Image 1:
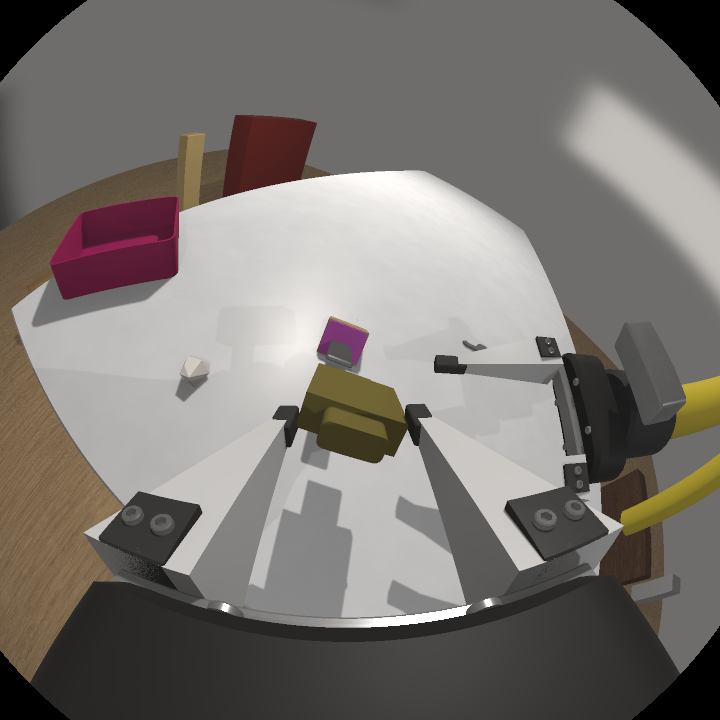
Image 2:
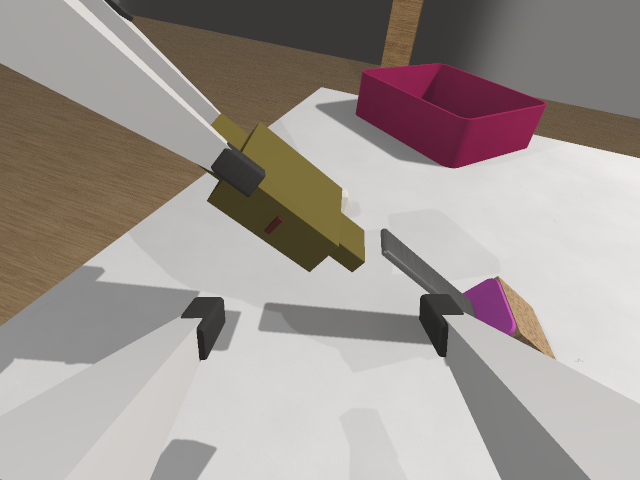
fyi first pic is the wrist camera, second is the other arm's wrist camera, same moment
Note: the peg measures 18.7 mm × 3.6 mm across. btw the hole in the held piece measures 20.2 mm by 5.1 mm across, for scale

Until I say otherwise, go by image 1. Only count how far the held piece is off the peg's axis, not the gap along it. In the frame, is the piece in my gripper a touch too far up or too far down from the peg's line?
down
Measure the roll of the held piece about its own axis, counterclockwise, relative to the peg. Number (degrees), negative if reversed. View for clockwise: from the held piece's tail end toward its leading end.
2
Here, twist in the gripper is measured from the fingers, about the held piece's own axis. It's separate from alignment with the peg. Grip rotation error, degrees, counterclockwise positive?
-20°
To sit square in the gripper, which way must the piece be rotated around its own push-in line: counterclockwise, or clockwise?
It must be rotated counterclockwise, by 20 degrees.
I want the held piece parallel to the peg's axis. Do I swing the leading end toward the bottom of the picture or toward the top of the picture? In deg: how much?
1° down
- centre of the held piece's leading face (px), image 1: (351, 379)
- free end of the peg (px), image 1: (339, 361)
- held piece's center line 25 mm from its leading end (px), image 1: (352, 393)
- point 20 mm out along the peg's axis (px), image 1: (338, 369)
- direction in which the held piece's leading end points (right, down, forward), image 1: [0.00, -0.26, 0.97]
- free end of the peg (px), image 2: (382, 240)
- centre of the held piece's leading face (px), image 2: (358, 250)
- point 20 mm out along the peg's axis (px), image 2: (351, 213)
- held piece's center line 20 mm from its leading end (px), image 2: (323, 224)
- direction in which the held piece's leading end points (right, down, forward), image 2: [0.76, 0.56, 0.33]
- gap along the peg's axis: 9.2 mm
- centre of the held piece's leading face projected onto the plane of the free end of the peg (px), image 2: (373, 262)
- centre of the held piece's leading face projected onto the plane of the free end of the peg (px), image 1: (351, 375)
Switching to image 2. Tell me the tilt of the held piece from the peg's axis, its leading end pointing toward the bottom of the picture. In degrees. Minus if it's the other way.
-1
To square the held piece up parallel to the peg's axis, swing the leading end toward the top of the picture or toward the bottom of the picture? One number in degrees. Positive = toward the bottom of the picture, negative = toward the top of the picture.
1
